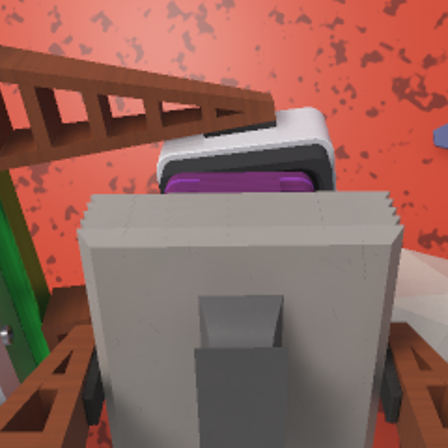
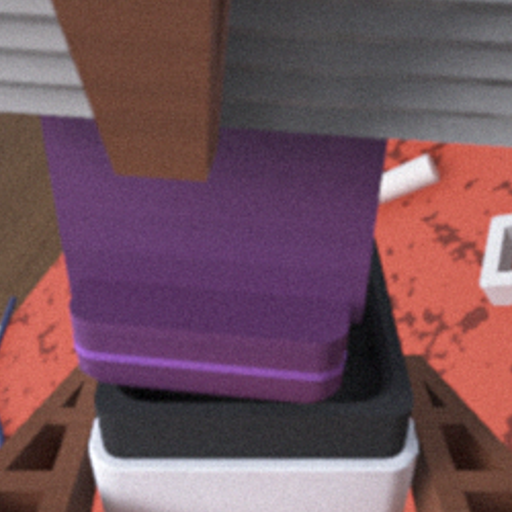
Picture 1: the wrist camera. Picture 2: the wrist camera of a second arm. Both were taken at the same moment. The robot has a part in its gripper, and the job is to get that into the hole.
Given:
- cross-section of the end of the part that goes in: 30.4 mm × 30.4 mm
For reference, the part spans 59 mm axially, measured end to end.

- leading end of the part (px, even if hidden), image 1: (240, 231)
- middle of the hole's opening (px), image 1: (253, 241)
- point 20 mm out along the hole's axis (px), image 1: (254, 293)
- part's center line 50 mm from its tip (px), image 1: (241, 399)
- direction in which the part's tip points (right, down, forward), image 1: [0.01, -0.53, 0.85]
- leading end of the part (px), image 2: (224, 311)
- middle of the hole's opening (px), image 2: (253, 308)
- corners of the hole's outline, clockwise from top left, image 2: (150, 240), (357, 240), (389, 396), (118, 396)
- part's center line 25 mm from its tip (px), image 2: (223, 134)
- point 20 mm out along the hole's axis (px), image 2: (253, 177)
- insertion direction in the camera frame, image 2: [0.00, 0.80, 0.61]
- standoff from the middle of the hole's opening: 0.16 cm
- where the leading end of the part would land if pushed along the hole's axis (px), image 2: (224, 320)
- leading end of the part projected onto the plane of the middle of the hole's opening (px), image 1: (240, 228)
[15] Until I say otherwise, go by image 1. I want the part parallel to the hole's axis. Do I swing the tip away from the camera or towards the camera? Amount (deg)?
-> away, 1°
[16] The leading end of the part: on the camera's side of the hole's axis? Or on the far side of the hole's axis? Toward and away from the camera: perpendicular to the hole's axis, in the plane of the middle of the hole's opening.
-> camera's side
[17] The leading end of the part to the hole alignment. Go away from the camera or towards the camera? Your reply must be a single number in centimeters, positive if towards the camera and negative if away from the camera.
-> -0.36
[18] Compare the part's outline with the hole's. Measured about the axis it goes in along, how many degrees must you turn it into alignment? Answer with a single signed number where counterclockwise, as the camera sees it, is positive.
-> +7 degrees
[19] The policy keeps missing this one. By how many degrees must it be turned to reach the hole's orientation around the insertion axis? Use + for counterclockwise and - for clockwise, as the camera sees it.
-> 7°
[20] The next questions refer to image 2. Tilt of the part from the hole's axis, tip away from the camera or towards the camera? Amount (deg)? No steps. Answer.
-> 0°
